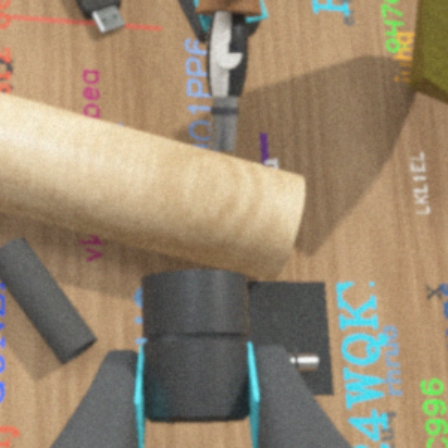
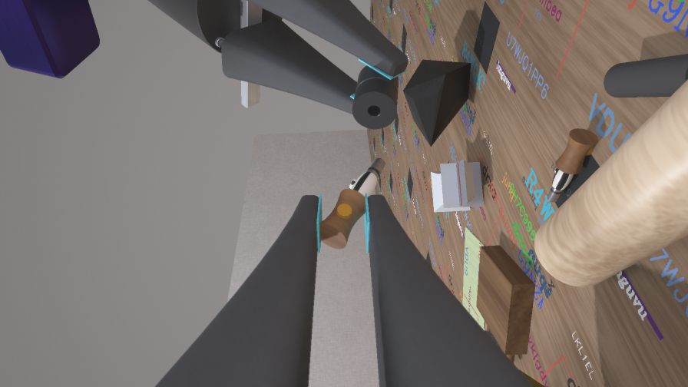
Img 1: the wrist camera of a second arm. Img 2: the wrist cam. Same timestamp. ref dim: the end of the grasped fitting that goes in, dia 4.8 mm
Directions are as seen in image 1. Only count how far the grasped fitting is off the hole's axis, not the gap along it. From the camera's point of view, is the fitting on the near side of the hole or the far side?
The far side.

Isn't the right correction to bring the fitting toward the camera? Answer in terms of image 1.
Yes

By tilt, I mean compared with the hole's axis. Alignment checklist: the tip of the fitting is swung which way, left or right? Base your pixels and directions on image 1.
left

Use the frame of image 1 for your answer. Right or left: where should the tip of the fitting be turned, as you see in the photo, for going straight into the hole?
right

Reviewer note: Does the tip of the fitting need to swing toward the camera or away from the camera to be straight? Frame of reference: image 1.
The tip needs to swing 19° toward the camera.
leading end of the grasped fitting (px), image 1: [222, 150]
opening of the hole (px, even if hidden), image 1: [193, 278]
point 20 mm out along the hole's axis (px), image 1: [190, 159]
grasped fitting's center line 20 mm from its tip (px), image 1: [228, 25]
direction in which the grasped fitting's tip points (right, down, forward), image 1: [-0.03, 0.95, 0.31]
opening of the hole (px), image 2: [374, 111]
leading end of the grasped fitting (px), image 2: [380, 162]
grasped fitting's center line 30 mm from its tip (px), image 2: [343, 218]
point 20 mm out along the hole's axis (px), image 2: [370, 143]
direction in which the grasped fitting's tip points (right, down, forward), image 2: [0.46, -0.65, 0.61]
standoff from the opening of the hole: 23.1 mm
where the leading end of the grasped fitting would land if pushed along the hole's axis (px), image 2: [383, 125]
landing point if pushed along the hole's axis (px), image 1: [226, 281]

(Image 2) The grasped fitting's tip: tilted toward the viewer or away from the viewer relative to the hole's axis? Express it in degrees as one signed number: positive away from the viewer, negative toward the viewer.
-1
